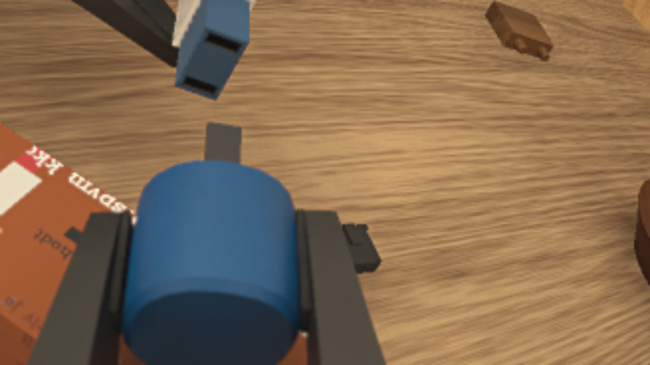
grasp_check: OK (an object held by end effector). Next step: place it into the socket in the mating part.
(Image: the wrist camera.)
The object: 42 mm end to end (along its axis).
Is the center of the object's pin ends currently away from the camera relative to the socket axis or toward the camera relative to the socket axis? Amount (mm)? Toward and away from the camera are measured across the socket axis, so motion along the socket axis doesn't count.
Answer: toward, 1 mm

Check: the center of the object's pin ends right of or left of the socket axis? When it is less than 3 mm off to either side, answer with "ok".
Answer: ok

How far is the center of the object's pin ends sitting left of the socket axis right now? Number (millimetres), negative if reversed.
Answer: -2

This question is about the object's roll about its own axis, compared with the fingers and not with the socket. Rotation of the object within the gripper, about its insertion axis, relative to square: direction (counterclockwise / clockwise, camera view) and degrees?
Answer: clockwise, 12°

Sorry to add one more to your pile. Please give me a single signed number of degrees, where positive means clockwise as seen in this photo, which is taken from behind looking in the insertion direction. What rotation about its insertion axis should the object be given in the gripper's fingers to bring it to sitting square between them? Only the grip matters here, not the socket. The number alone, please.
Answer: -12

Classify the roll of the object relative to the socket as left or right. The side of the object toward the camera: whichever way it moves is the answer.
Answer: left

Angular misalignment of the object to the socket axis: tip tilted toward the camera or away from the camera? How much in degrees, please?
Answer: toward, 1°

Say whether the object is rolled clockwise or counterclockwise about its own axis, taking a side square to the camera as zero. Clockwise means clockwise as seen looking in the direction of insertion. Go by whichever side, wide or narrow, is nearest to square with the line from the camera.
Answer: clockwise
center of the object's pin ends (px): [217, 150]
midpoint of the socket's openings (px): [211, 65]
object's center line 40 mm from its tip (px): [210, 327]
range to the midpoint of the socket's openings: 16.2 cm
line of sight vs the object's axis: 43°
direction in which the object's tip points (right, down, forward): [-0.01, -0.79, 0.61]
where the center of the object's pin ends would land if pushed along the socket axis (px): [221, 63]
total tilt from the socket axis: 1°
